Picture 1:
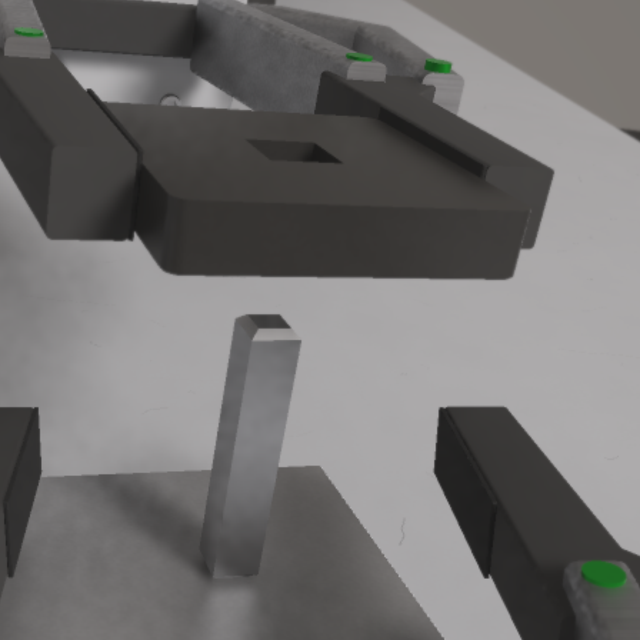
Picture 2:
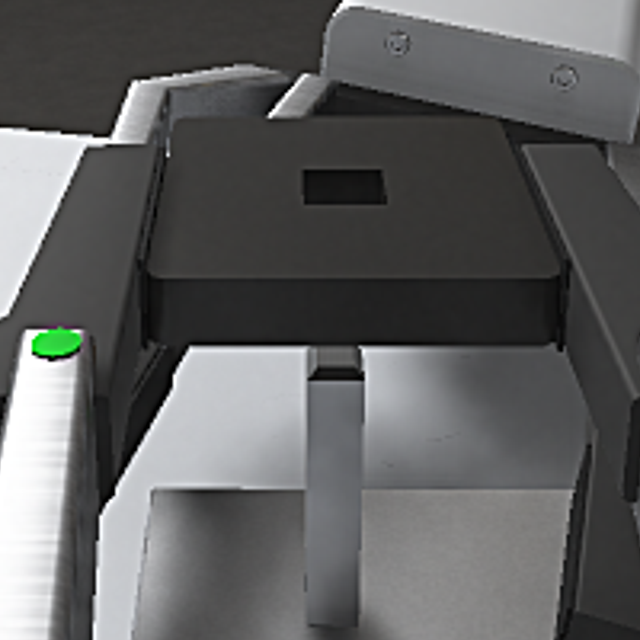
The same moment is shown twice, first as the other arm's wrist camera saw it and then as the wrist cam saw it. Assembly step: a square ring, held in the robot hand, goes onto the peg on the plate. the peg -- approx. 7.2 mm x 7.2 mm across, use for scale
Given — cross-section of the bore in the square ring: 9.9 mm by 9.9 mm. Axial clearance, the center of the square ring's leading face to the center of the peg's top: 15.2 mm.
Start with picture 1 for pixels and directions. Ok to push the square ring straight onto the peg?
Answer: Yes. It's lined up and straight, so push it straight on.
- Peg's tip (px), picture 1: (269, 321)
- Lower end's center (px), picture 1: (282, 215)
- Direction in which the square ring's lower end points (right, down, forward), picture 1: [-0.12, 0.91, 0.41]
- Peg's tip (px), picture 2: (335, 356)
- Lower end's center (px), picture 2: (342, 250)
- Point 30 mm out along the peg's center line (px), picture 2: (338, 140)
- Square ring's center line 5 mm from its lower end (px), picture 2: (343, 213)
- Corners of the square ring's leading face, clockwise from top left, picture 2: (176, 173), (494, 173), (558, 349), (147, 348)
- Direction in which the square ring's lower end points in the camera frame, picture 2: [0.01, 0.94, 0.35]
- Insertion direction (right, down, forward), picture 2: [0.01, 0.94, 0.34]
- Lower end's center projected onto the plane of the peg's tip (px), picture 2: (340, 356)
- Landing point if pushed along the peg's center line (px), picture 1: (264, 321)

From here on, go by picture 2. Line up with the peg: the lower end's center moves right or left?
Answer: Left

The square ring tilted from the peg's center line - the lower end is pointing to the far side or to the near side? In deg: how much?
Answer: Far side, 0.3°
